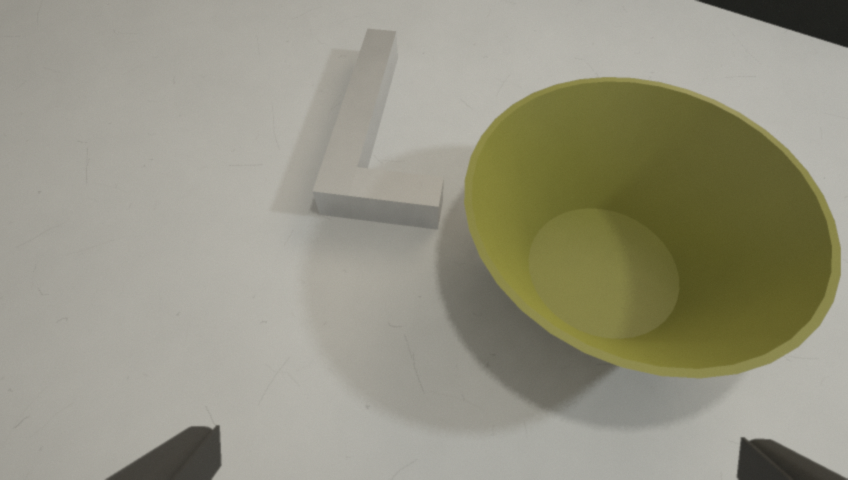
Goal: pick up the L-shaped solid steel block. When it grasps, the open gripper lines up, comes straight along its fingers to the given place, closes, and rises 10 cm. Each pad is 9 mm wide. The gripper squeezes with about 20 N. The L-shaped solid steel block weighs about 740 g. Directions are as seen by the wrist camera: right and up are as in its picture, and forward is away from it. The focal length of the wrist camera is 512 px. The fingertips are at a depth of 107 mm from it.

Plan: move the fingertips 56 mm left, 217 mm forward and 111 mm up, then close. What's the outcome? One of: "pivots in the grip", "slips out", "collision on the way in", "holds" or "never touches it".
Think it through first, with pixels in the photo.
Open fingertips: (268, 132) and (438, 134)
Their height above the table: 11 mm
Way in: clear.
The fingers overlap it by 19 mm from their tips.
Width at the pads: 22 mm
Once gripped, the pads press on it about 5° from head-on.
Weight: about 740 g
Center of mass: (369, 135)
The pads can hold that.
Answer: holds
